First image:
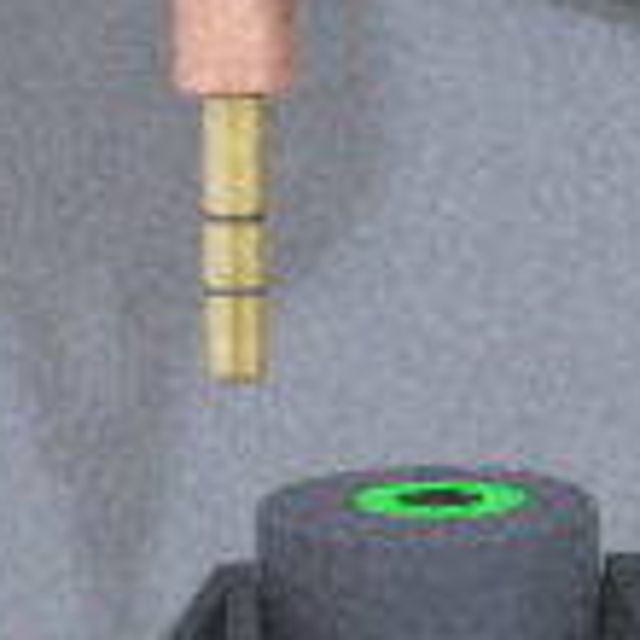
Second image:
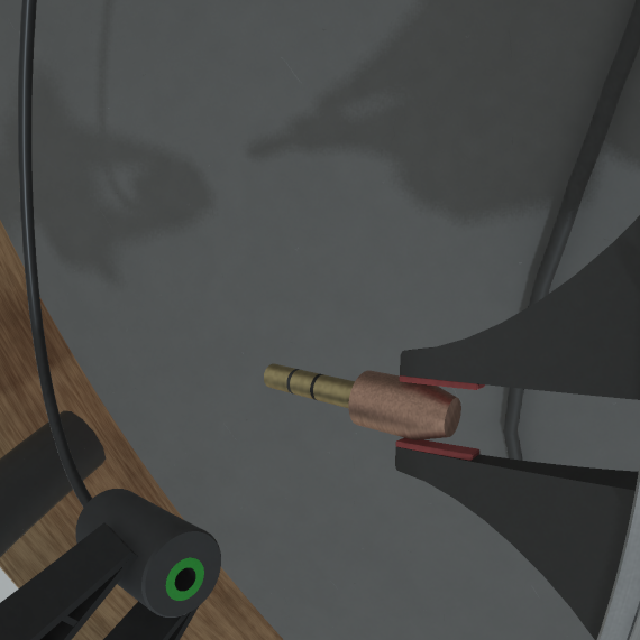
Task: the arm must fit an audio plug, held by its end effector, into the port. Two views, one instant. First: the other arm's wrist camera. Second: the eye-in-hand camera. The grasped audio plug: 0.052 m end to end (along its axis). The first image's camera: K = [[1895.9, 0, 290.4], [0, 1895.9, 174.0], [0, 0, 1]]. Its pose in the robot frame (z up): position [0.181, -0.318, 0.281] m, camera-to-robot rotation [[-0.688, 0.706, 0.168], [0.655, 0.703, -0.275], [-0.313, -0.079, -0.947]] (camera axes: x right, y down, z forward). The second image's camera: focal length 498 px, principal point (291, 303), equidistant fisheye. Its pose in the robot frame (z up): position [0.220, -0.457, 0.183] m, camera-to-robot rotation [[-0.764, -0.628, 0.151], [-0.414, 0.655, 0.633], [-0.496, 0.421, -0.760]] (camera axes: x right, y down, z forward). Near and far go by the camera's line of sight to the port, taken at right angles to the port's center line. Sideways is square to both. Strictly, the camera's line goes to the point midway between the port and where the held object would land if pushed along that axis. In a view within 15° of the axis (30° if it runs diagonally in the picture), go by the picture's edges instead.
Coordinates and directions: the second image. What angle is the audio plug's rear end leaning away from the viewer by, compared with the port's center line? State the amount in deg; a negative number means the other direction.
0

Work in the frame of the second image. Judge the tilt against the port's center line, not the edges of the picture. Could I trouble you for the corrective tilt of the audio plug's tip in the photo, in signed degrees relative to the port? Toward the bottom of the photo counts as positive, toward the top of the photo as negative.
+4°

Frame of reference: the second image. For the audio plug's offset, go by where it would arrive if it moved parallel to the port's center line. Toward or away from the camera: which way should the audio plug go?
Toward the camera

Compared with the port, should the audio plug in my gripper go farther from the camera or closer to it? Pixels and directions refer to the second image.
It should go closer to the camera.

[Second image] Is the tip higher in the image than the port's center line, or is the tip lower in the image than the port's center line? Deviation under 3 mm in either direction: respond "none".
higher
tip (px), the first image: (236, 379)
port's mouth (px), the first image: (439, 498)
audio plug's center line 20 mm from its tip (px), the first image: (234, 186)
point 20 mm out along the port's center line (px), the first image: (432, 228)
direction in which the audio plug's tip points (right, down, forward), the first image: [0.01, 0.99, 0.10]
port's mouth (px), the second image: (185, 579)
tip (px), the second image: (269, 374)
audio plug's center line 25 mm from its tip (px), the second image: (347, 393)
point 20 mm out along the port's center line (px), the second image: (242, 612)
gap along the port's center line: 1.7 mm
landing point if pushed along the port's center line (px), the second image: (264, 374)
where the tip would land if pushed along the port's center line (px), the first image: (237, 396)

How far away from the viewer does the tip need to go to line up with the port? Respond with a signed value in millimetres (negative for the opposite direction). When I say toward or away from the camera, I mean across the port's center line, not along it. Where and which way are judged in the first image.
-55.0

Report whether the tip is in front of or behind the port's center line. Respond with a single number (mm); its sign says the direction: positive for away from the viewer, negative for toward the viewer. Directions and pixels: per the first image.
+55.0
